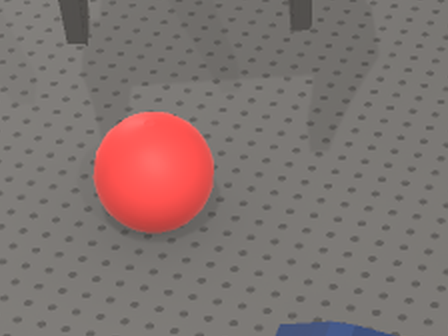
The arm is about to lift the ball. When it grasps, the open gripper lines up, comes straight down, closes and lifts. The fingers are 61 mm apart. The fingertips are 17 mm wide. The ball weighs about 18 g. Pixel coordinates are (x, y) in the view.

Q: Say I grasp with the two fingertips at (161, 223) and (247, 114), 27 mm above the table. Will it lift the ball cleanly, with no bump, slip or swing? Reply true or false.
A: false
